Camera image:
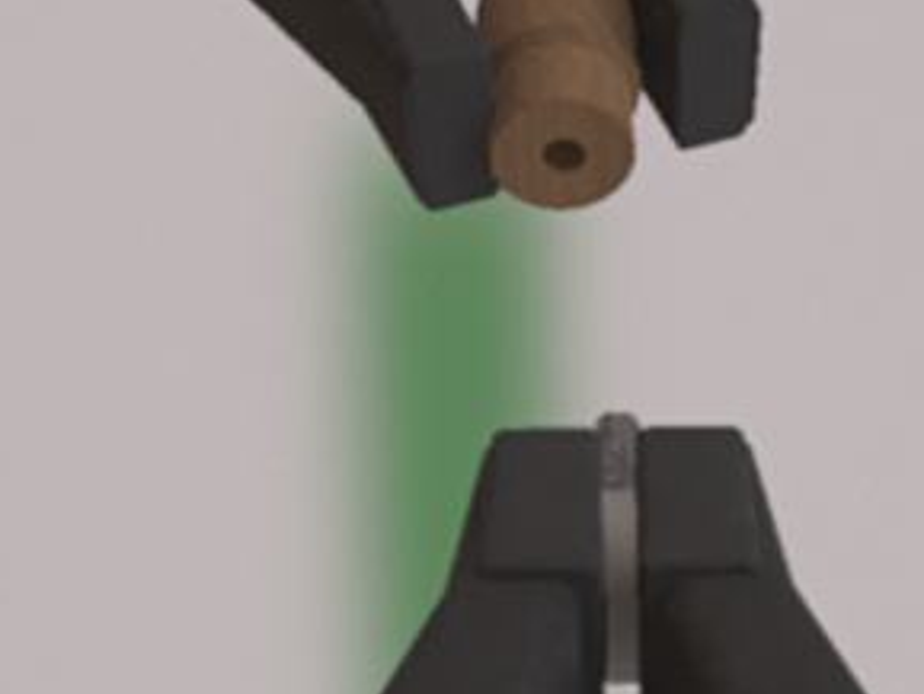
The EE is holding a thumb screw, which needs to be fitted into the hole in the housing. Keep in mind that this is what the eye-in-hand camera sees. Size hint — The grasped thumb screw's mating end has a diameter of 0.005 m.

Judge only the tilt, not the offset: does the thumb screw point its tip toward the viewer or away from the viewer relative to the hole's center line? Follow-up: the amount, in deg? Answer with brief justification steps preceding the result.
If it were straight, the thumb screw would be seen about 50° from end-on
It's seen about 47° from end-on
Its rear end leans 50 - 47 = 3° toward the viewer, so its tip points away from the viewer
Answer: away, 3 degrees
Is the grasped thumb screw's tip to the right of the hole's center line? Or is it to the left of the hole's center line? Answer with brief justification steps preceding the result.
Tip at [617, 424], hole at [563, 157]
Gap along the axis ≈ 47.7 mm
Pushed straight in, it lands at [592, 131]
Its miss has a component of 31.7 px to the right
Scale that way ≈ 8.03 px/mm
Offset = 31.7 / 8.03 = 3.9 mm
Answer: right
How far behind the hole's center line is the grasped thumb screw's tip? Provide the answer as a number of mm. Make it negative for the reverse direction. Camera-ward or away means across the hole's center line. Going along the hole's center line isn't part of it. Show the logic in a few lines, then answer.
Tip at [617, 424], hole at [563, 157]
Gap along the axis ≈ 47.7 mm
Pushed straight in, it lands at [592, 131]
Its miss has a component of 23.7 px toward the viewer
Scale that way ≈ 6.21 px/mm
Offset = 23.7 / 6.21 = 3.8 mm
Answer: -3.8
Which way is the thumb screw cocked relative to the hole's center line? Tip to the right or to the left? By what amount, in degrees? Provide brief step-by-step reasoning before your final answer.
Tip at [617, 424]
20 mm back along its center line: [619, 578]
If it were straight, that would be at [631, 583]
The difference has a component of 11.1 px to the left
At about 10.49 px/mm, that's 11.1 / 10.49 = 1.1 mm
Its rear end leans asin(1.1 / 20) = 3° that way, so its tip points to the right
Answer: right, 3 degrees
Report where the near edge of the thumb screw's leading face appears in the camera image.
[616, 408]
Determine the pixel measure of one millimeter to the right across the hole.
8.0
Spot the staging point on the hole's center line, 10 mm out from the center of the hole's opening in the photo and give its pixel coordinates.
[566, 210]
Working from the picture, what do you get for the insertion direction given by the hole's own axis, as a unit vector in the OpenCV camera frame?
[-0.09, -0.73, 0.68]
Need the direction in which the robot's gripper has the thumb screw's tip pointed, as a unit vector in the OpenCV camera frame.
[-0.03, -0.70, 0.72]
